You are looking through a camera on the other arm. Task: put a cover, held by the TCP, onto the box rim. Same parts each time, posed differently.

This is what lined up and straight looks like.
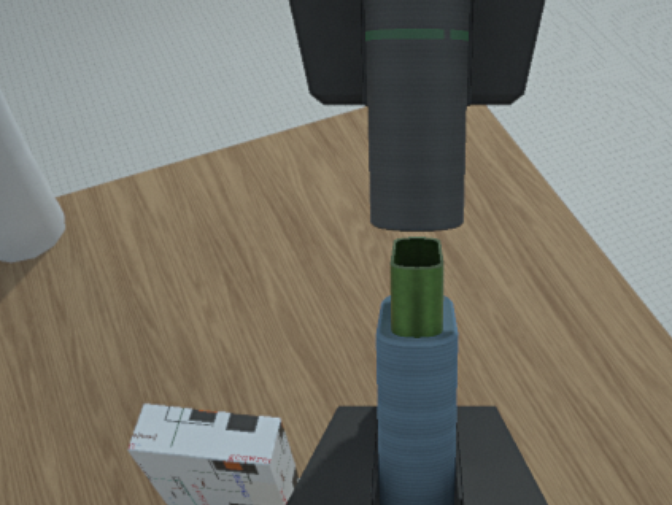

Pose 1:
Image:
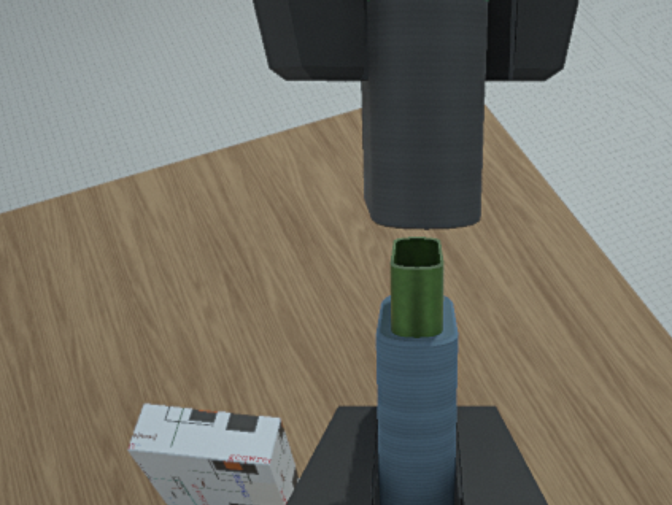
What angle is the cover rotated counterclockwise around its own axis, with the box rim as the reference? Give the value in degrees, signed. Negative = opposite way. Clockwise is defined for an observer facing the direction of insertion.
+7
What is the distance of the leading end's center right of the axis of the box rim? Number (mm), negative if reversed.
+0.1
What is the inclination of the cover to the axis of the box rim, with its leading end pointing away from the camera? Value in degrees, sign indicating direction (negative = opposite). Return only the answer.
0
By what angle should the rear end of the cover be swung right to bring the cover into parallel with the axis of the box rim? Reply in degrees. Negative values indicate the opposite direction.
0

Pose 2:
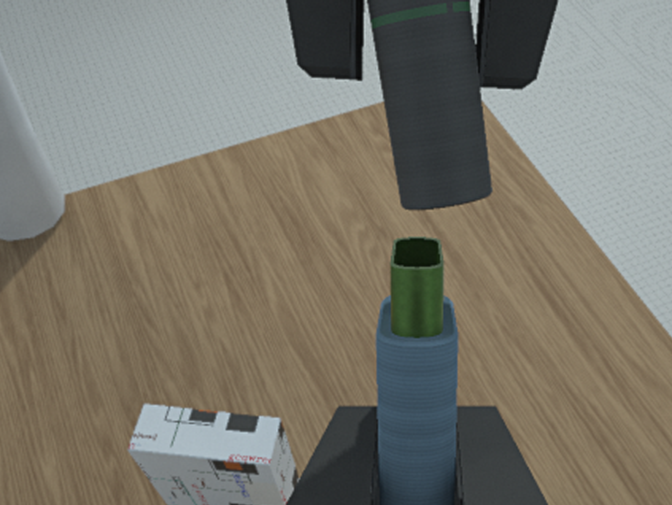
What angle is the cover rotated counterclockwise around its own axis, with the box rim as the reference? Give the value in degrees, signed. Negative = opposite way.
0
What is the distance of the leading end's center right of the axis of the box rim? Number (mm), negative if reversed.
+4.0
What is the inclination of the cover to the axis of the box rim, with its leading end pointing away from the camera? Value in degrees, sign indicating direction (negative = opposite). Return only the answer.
0
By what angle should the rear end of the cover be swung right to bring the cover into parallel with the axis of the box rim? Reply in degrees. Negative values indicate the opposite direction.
+9
